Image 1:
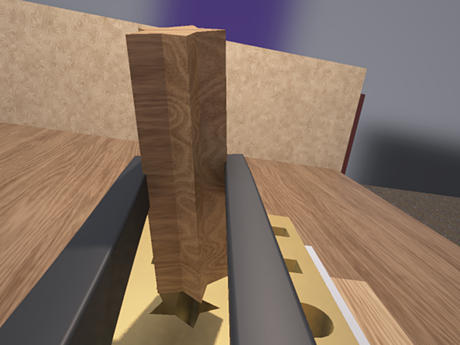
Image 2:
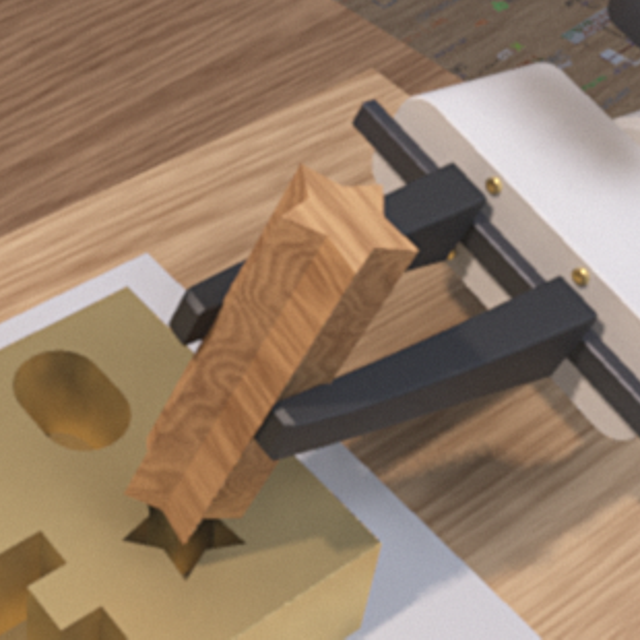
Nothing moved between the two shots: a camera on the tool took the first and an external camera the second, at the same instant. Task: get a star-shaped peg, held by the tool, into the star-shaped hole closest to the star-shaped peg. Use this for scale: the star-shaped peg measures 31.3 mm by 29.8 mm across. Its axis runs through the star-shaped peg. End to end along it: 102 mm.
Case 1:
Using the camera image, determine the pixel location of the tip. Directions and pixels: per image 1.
[191, 276]

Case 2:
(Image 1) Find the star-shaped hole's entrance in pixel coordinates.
[183, 303]

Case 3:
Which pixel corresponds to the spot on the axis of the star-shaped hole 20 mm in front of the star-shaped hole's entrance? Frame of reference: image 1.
[189, 263]

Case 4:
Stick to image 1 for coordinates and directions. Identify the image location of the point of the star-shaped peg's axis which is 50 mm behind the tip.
[184, 176]

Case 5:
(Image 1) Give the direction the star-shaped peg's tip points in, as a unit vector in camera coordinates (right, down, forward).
[0.01, 0.89, 0.45]

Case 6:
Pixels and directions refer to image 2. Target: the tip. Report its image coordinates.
[182, 489]

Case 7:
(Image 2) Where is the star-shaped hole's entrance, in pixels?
[183, 525]

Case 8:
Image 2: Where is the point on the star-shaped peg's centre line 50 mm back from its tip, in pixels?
[255, 368]

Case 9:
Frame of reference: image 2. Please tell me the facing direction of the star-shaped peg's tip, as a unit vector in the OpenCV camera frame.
[-0.31, 0.70, 0.64]

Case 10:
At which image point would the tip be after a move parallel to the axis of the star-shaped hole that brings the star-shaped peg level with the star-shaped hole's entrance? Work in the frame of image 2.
[178, 522]

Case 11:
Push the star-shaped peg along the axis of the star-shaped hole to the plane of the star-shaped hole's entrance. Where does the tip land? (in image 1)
[186, 303]

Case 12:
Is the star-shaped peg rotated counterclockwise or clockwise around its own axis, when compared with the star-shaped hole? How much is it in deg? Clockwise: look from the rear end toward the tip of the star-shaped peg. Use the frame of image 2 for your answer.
0 degrees

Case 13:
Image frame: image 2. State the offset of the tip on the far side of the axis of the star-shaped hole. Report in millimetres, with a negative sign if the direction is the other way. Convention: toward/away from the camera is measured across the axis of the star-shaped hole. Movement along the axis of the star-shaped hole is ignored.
1

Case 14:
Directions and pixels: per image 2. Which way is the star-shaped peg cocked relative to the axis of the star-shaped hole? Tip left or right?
Left

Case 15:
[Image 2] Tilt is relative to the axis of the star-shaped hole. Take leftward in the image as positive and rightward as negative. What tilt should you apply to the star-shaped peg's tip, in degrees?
-16°
